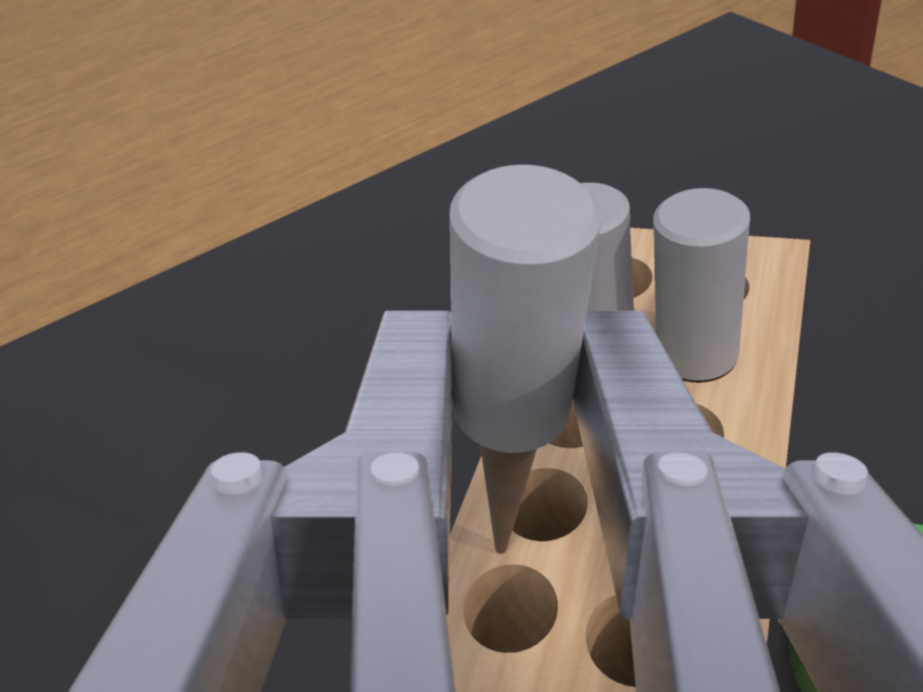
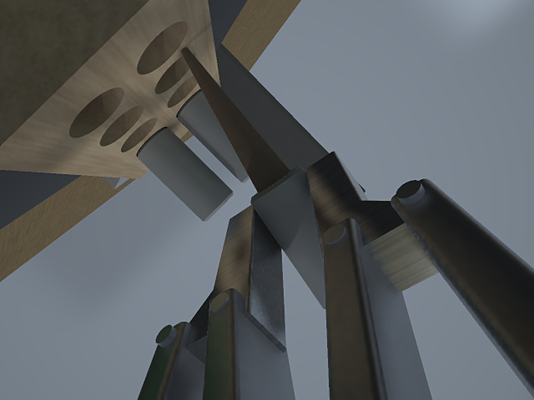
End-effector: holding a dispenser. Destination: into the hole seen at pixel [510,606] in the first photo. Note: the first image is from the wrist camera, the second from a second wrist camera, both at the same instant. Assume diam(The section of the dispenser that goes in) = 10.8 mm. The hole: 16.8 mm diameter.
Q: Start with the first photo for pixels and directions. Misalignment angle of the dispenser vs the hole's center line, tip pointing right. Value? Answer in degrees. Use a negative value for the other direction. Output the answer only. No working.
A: -9

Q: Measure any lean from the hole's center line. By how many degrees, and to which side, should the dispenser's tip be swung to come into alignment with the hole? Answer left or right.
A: 9 degrees, right

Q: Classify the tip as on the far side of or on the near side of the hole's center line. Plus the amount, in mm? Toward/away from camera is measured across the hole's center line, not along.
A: 12 mm to the far side

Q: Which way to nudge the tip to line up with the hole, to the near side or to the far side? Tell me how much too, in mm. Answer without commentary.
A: 12 mm to the near side

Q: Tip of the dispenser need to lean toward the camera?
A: Yes

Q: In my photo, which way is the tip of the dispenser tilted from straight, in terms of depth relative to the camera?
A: Away from the camera
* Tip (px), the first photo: (500, 548)
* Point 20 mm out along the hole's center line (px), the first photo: (493, 545)
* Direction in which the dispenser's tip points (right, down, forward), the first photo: [0.00, 0.66, 0.75]
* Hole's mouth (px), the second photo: (162, 48)
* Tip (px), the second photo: (183, 49)
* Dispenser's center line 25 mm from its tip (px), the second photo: (237, 127)
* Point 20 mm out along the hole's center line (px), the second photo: (222, 108)
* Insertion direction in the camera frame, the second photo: [-0.71, -0.70, -0.08]
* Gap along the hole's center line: 0 mm
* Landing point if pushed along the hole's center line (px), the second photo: (182, 48)
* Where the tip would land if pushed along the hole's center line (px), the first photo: (501, 549)
